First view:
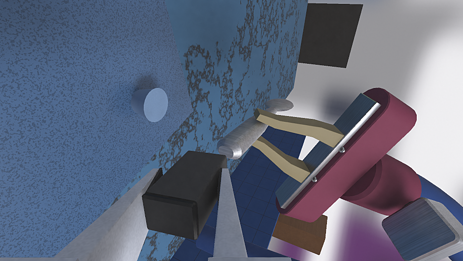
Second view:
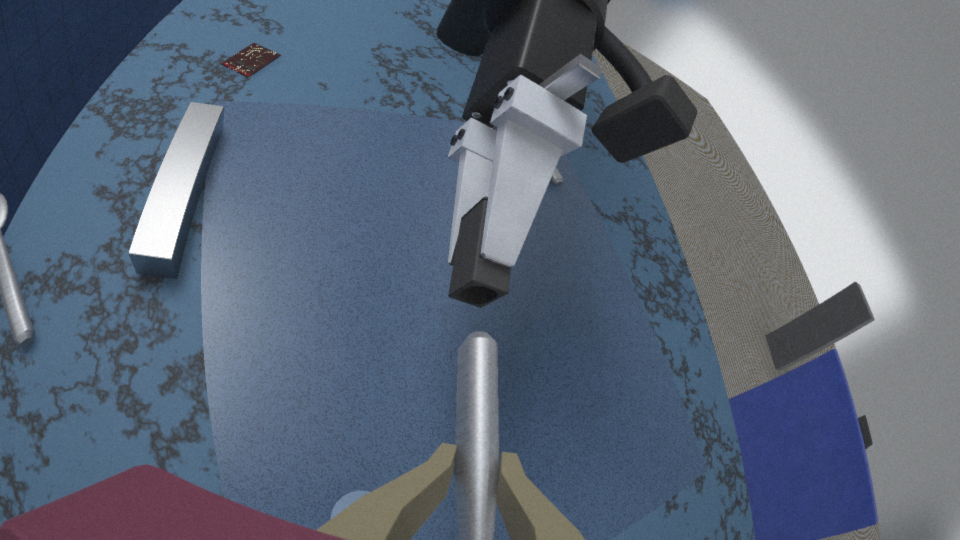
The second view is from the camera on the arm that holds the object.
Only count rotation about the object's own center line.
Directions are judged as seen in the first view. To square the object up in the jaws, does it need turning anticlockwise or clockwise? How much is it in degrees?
Clockwise, 24°

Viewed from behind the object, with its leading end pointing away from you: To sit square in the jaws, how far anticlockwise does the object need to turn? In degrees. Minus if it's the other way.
+24
